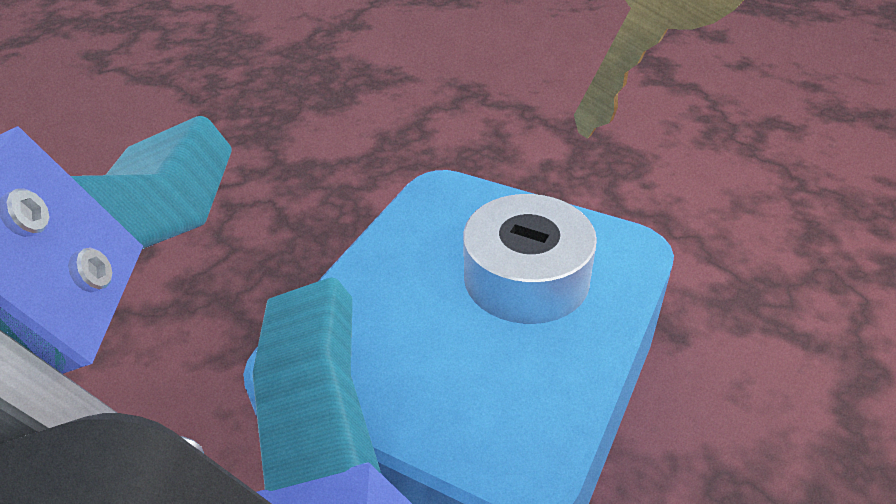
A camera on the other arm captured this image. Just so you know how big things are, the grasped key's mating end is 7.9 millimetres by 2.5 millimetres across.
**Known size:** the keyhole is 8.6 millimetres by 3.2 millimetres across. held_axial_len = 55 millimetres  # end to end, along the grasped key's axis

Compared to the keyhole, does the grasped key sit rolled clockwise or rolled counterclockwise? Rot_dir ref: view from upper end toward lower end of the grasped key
Clockwise

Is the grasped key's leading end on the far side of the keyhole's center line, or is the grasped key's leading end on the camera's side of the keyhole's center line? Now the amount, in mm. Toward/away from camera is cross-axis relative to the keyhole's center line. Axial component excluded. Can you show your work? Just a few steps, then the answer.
Lower end at (585, 133), keyhole at (529, 233)
Gap along the axis ≈ 19.4 mm
Pushed straight in, it lands at (576, 203)
Its miss has a component of 34.5 px away from the camera
Scale that way ≈ 2.74 px/mm
Offset = 34.5 / 2.74 = 12.6 mm
Final answer: Far side, 12.6 mm

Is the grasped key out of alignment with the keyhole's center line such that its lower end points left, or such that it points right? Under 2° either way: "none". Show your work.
Lower end at (585, 133)
20 mm back along its center line: (629, 53)
If it were straight, that would be at (595, 48)
The difference has a component of 34.9 px right
At about 5.12 px/mm, that's 34.9 / 5.12 = 6.8 mm
Its upper end leans asin(6.8 / 20) = 20° that way, so its lower end points left
Final answer: Left
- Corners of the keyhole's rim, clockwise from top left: (515, 224), (549, 234), (544, 243), (509, 232)
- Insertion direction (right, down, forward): [0.03, 0.73, 0.68]
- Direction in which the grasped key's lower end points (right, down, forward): [-0.32, 0.69, 0.66]
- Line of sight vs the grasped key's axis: 63°
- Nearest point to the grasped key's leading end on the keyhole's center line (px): (534, 163)
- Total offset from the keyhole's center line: 16.1 mm
